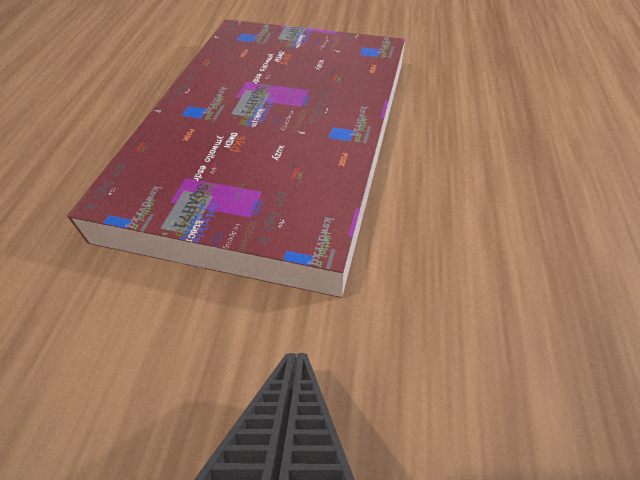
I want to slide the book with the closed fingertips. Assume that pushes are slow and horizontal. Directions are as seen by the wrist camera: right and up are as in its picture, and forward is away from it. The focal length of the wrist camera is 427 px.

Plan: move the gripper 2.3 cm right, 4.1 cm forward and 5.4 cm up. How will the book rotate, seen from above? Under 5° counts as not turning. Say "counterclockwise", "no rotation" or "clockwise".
counterclockwise
